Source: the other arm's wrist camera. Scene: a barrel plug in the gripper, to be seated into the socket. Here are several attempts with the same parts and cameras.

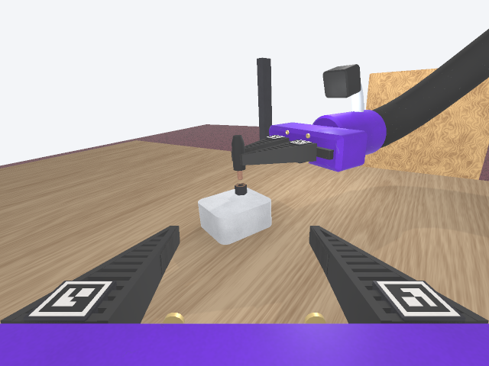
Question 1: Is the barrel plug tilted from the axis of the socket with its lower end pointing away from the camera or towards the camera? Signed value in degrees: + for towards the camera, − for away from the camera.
0
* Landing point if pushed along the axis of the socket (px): (240, 185)
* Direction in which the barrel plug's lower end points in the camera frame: [0.05, 0.93, 0.35]
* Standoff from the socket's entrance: 6.3 mm

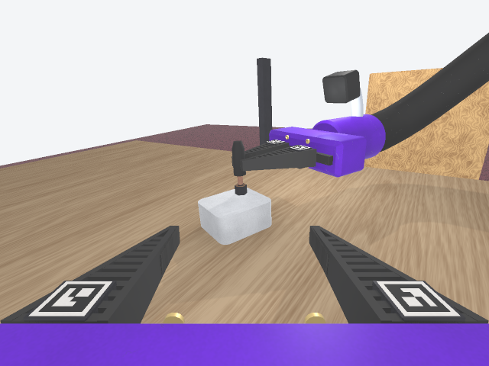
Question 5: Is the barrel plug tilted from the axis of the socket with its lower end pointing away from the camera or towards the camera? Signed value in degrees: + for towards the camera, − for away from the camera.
0
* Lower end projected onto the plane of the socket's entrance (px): (240, 185)
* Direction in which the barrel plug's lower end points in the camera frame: [0.06, 0.94, 0.35]
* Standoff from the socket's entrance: 0.6 mm

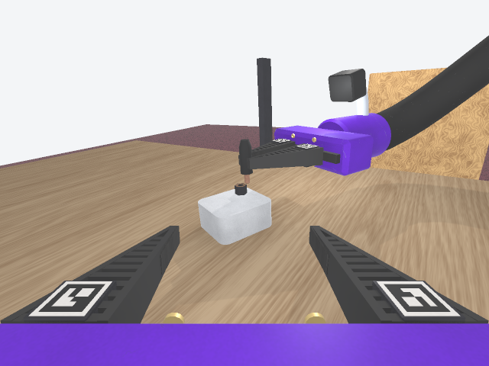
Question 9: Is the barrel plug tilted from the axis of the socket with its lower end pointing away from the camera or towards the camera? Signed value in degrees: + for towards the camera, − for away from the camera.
0
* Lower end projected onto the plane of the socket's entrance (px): (247, 184)
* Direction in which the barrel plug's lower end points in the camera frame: [0.06, 0.94, 0.35]
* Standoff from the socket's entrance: 1.6 mm

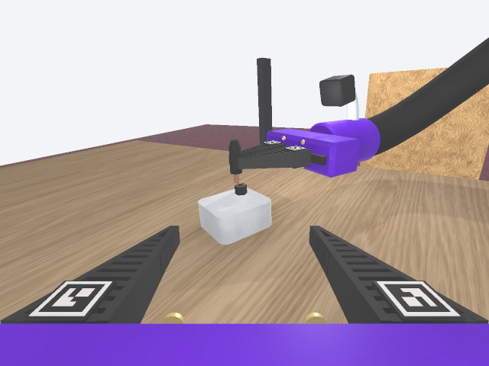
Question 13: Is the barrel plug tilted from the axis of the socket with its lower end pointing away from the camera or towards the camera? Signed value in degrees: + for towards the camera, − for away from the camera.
1
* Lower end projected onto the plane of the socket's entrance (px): (236, 182)
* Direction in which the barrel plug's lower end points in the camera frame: [0.04, 0.94, 0.33]
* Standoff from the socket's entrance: 0.2 mm

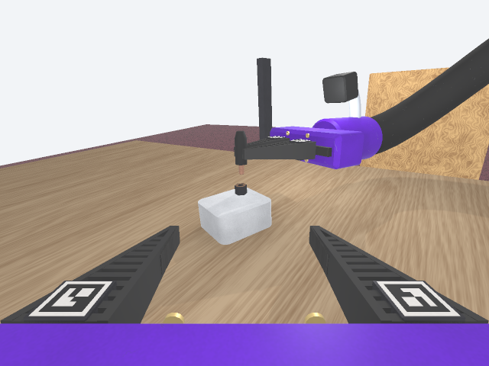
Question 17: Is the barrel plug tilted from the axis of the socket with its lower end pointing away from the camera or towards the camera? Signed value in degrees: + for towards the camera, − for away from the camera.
4
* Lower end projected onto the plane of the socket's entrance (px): (242, 181)
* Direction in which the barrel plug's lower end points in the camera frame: [0.02, 0.96, 0.29]
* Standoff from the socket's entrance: 8.4 mm

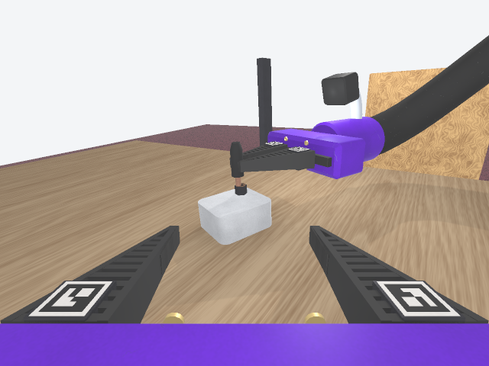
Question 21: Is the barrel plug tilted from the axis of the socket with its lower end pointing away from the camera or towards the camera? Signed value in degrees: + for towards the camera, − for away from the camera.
1
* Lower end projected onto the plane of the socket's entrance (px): (238, 186)
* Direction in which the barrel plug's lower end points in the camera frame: [0.05, 0.94, 0.34]
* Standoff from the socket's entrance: 0.2 mm
